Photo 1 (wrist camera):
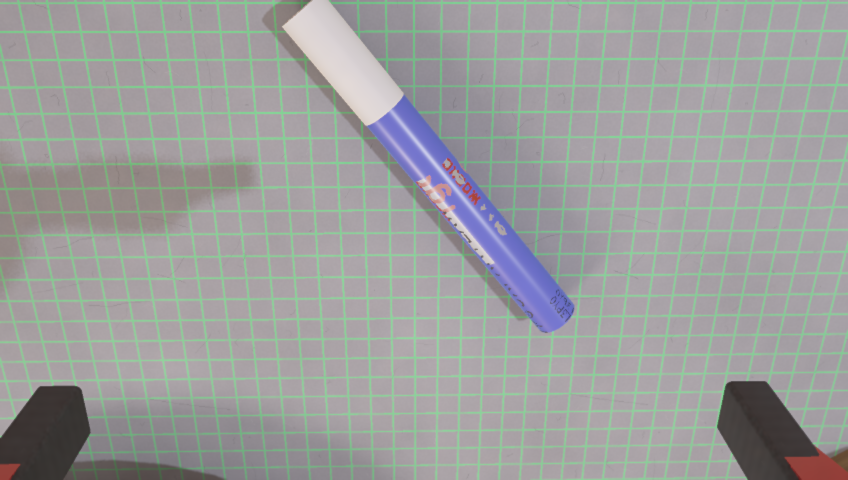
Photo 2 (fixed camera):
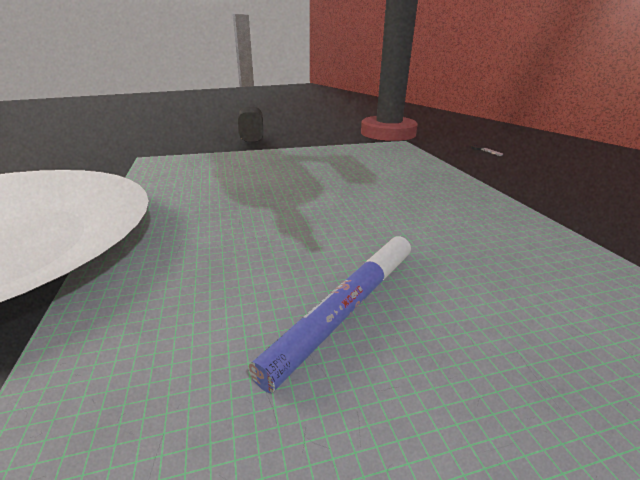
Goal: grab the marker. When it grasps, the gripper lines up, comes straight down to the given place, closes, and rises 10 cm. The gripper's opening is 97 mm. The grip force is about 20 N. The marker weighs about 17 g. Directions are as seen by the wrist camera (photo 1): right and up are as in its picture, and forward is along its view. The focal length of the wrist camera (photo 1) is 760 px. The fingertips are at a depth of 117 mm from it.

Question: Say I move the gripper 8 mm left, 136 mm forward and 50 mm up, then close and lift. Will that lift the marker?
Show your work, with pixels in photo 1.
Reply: Open fingertips: (246, 166) and (538, 166)
Their height above the table: 11 mm
Way in: clear.
The fingers overlap it by 5 mm from their tips.
They meet a corner or a slope.
That's too steep for friction to hold.
Answer: No.
